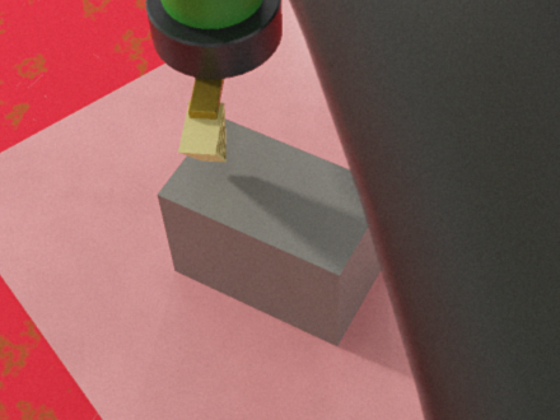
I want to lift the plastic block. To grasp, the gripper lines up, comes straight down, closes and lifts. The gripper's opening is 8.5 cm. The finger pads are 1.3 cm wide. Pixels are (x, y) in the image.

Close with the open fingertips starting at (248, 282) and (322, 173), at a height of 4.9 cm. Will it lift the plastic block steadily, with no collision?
Yes.
